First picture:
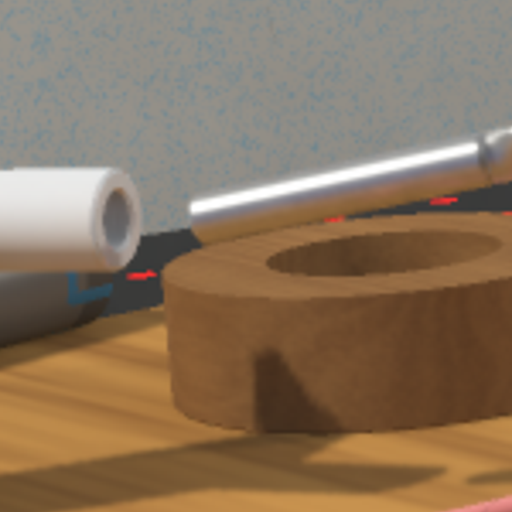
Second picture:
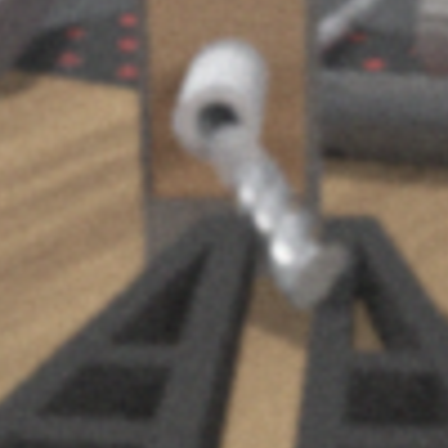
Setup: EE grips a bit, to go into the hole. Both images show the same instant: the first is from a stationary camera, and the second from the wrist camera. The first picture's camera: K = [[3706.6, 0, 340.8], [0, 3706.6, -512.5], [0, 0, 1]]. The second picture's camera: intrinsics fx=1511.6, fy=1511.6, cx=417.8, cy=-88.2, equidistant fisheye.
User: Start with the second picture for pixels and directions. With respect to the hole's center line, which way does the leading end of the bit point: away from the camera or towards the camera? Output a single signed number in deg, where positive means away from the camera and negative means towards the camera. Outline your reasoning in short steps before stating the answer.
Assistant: Leading end at (231, 147)
50 mm back along its center line: (280, 221)
If it were straight, that would be at (196, 315)
The difference has a component of 104.9 px towards the camera
At about 10.71 px/mm, that's 104.9 / 10.71 = 9.8 mm
Its tail end leans asin(9.8 / 50) = 11° that way, so its leading end points away from the camera
Answer: 11
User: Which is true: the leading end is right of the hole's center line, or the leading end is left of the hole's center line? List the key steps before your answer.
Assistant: Leading end at (231, 147), hole at (217, 124)
Gap along the axis ≈ 8.1 mm
Pushed straight in, it lands at (235, 128)
Its miss has a component of 19.2 px right
Scale that way ≈ 8.12 px/mm
Offset = 19.2 / 8.12 = 2.4 mm
Answer: right
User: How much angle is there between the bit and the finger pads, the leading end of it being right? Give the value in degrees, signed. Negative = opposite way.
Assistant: -11
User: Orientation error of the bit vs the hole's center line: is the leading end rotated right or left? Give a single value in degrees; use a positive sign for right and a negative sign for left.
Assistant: -6
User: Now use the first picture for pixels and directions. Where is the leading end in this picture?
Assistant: (197, 220)
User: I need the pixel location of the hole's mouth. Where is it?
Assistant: (118, 219)
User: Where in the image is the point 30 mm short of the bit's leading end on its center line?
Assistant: (466, 162)
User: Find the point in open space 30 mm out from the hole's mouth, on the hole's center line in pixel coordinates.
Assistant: (377, 218)
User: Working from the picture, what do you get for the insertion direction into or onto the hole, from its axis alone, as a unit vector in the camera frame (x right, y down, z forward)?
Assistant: [-0.90, 0.09, 0.44]
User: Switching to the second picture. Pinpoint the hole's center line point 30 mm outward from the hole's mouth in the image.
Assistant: (196, 204)
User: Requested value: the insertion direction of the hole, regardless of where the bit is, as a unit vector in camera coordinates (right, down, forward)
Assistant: [-0.06, -0.14, 0.99]
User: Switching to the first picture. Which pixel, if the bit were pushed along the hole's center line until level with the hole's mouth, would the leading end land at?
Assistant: (130, 220)
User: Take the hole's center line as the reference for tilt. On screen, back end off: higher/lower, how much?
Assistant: Higher, 11°
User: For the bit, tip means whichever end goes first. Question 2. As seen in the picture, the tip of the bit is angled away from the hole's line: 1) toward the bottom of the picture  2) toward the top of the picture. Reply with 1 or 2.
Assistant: 1
